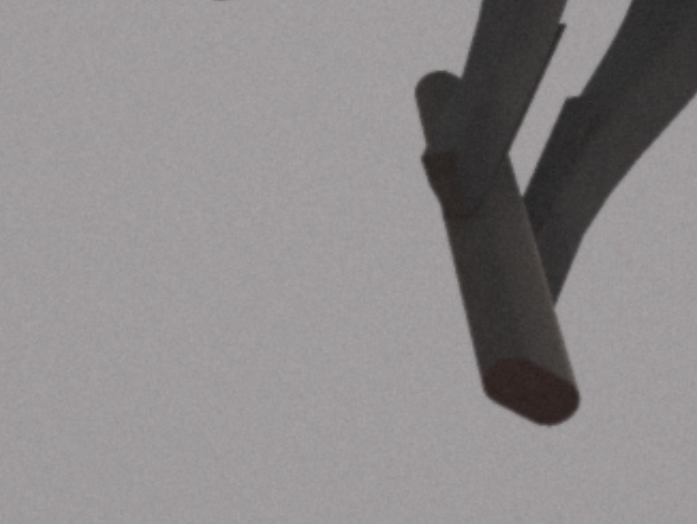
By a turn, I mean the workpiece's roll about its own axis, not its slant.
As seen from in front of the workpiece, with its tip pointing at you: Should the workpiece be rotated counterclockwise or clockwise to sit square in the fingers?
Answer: Clockwise
